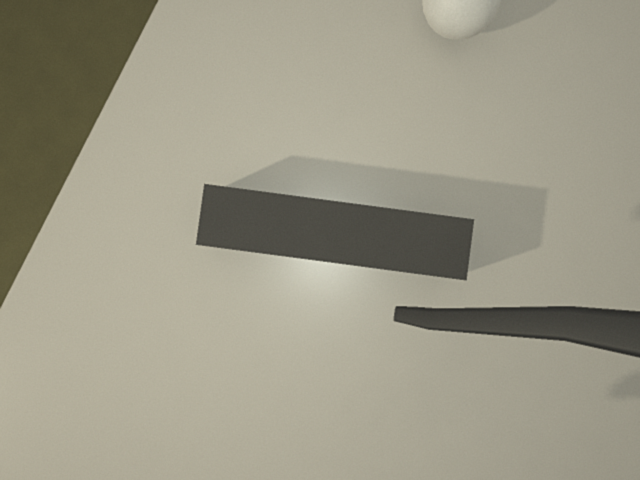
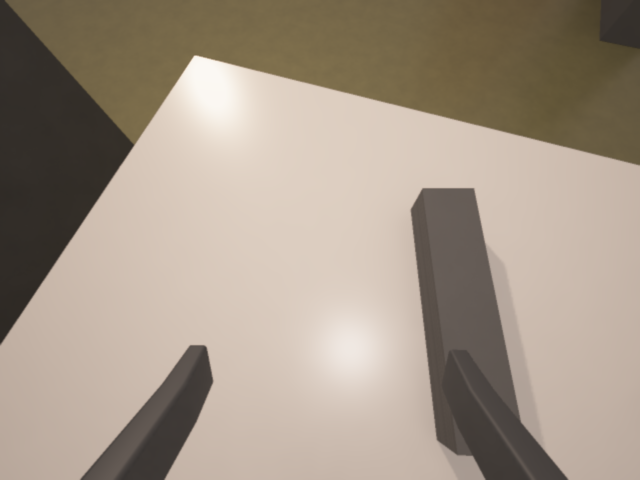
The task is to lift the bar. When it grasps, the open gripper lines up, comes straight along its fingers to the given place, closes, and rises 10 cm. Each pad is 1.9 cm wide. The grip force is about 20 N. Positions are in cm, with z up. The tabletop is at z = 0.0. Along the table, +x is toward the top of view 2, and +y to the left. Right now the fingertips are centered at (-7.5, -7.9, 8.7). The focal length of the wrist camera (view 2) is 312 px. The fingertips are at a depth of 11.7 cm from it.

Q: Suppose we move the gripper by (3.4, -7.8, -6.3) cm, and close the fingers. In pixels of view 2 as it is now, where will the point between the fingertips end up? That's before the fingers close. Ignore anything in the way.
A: (457, 304)

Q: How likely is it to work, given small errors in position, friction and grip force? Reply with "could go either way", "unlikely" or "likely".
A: likely
